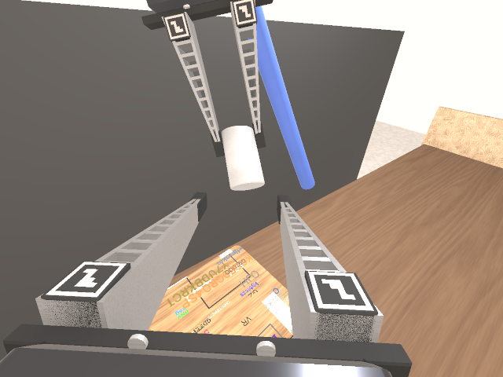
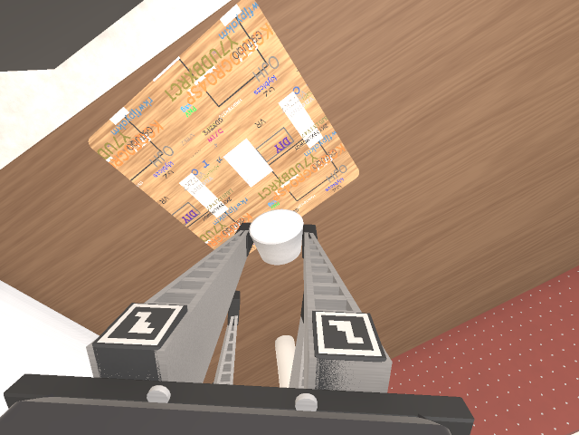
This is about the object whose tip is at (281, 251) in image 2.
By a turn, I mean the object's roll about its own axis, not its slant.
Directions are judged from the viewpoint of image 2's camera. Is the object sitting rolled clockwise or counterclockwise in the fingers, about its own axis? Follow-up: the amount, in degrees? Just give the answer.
15 deg counterclockwise
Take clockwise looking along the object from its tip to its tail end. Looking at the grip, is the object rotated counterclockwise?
no
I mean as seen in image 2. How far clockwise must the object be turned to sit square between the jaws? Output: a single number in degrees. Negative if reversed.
15
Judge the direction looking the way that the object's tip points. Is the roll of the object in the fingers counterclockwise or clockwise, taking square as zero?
counterclockwise
